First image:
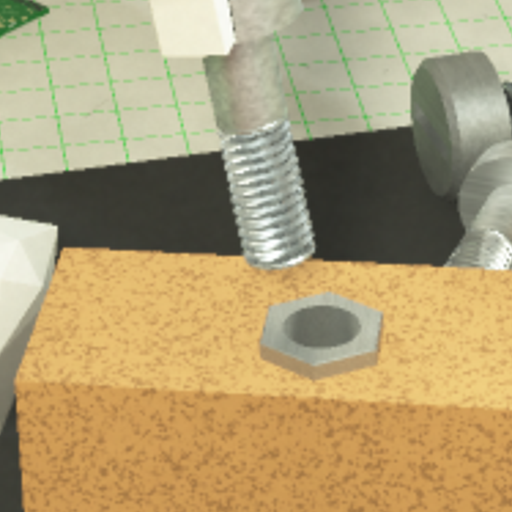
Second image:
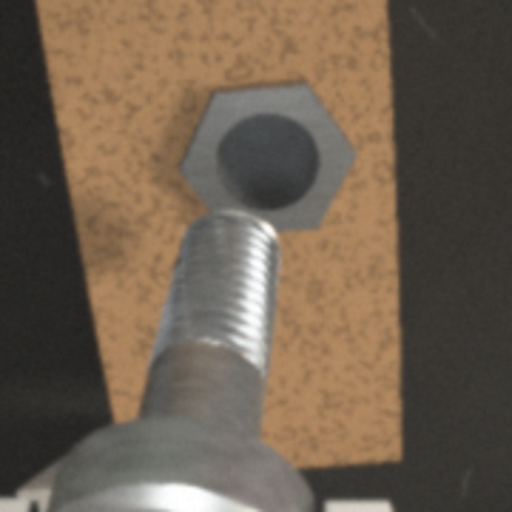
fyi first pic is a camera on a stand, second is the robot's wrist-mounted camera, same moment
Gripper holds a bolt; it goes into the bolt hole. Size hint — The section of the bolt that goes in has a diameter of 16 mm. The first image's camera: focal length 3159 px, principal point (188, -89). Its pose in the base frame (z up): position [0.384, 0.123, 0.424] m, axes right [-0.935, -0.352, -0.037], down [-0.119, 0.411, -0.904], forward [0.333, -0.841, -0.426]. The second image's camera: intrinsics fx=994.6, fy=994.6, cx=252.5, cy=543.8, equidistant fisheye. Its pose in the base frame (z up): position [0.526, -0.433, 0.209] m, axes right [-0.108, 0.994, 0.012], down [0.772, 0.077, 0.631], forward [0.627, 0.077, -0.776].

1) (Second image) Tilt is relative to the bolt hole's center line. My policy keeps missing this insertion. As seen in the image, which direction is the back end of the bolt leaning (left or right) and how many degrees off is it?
Left, 6 degrees
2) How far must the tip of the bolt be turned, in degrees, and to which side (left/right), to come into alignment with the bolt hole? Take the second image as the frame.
6 degrees, left
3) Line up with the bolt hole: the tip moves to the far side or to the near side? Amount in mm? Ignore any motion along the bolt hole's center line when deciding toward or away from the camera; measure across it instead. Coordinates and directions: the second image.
Near side, 10.0 mm
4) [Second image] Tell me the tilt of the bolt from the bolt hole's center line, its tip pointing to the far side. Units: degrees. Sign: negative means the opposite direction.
-11
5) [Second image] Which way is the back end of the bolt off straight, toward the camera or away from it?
Away from the camera, by 11°.
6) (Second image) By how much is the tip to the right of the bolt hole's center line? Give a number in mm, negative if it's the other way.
-6.1
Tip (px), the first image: (280, 255)
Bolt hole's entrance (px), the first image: (321, 326)
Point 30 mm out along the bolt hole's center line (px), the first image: (319, 205)
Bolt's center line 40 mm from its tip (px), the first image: (244, 84)
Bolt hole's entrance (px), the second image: (267, 162)
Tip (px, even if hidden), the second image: (231, 250)
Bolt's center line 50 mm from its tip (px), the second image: (188, 485)
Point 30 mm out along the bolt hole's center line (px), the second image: (273, 227)
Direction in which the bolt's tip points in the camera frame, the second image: [0.08, -0.77, 0.64]
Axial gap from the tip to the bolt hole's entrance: 13.0 mm
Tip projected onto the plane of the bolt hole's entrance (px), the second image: (231, 220)
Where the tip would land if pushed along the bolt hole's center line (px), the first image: (281, 307)
